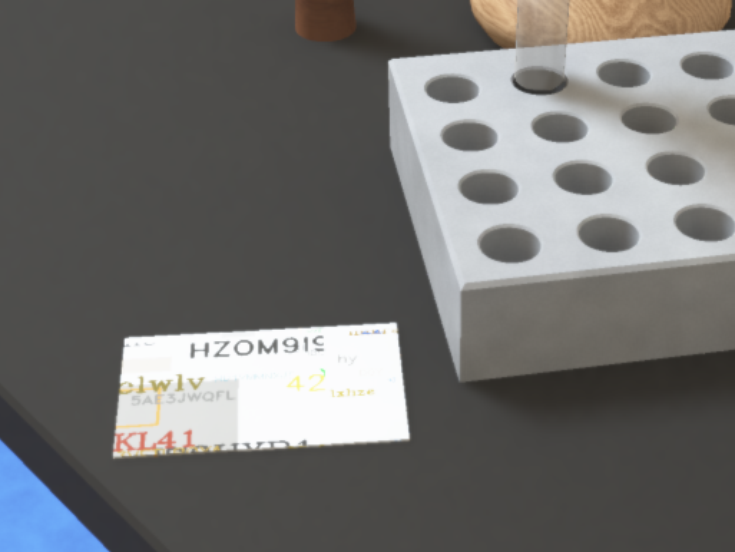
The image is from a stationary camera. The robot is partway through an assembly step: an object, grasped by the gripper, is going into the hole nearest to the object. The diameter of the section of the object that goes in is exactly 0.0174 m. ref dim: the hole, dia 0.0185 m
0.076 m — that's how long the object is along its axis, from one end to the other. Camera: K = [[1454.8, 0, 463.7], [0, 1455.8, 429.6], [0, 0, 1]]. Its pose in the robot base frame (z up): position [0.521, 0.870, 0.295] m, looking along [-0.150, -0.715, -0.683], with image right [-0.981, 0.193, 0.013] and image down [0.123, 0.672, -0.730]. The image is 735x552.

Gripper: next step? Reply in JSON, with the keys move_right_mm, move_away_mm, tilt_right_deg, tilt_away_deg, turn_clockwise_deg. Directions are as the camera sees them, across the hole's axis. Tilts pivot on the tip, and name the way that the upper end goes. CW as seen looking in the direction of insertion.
{"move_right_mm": 0.1, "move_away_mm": -0.2, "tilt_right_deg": 0, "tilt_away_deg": 0, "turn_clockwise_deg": 0}

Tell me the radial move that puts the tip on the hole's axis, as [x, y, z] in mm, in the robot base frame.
[-0.1, 0.2, 0.0]

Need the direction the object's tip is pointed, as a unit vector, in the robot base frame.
[0.00, 0.00, -1.00]

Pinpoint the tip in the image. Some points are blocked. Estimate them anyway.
(539, 79)

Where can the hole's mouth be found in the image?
(539, 80)

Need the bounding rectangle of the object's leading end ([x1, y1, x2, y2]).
[517, 68, 561, 91]

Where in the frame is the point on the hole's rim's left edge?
(513, 79)

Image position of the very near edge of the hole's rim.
(538, 93)

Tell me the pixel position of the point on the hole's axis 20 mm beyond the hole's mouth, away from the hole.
(542, 27)

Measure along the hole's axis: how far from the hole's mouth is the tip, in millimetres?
0.2 mm

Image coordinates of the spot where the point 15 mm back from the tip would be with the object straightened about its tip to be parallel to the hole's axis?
(541, 40)

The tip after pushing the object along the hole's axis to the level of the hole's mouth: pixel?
(539, 80)
